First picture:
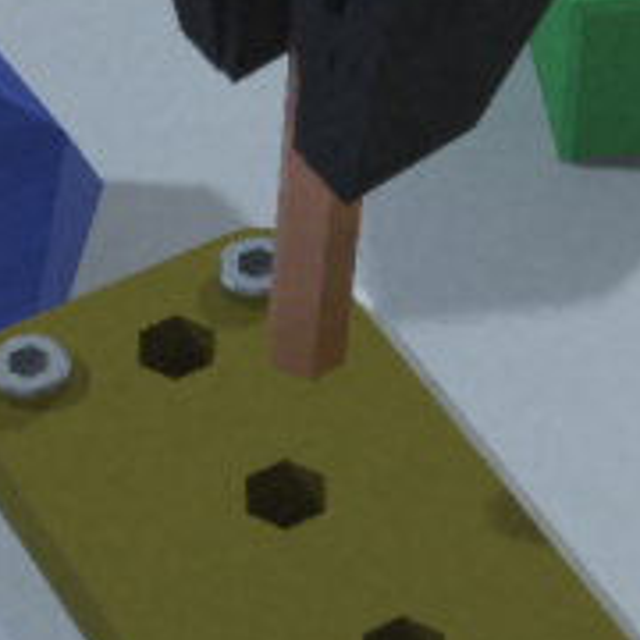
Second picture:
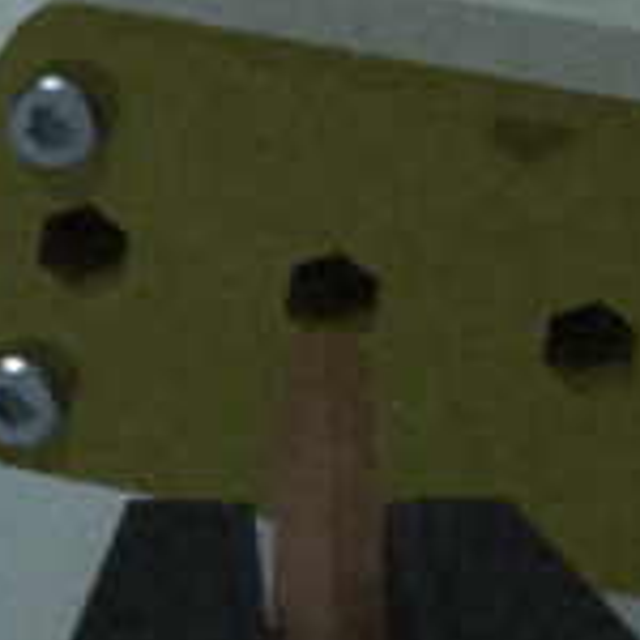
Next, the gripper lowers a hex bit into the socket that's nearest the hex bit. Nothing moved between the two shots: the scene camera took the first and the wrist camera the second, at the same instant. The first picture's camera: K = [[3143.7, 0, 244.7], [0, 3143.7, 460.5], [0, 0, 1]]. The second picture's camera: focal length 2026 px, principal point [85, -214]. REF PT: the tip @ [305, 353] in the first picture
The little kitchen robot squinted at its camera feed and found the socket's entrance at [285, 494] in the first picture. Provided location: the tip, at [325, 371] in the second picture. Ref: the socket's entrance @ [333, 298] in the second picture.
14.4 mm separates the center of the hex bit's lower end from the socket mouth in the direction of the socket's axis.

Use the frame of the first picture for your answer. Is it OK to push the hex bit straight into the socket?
No. Swing the hex bit's rear end 4° to the left, pivoting on its tip. Roll it 8° clockwise, as seen from its rear end. Shift the hex bit 1.6 mm to the left and 1.0 mm toward the viewer. Then slide it straight in.
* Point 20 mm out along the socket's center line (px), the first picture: [280, 311]
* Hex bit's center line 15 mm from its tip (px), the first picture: [319, 205]
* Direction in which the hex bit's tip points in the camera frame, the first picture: [-0.05, 0.63, 0.78]
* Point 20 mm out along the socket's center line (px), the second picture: [317, 449]
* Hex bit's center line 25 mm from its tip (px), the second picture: [328, 593]
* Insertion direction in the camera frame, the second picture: [0.16, -0.17, 0.97]
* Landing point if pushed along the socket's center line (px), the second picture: [336, 270]
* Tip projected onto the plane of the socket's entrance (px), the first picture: [307, 482]

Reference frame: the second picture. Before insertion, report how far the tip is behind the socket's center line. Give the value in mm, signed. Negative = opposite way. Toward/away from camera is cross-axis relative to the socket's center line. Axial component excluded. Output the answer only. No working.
-1.9

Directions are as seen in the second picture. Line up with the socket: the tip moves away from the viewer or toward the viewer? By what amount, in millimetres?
Away, 1.9 mm

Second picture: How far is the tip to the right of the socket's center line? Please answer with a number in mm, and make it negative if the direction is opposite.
0.0
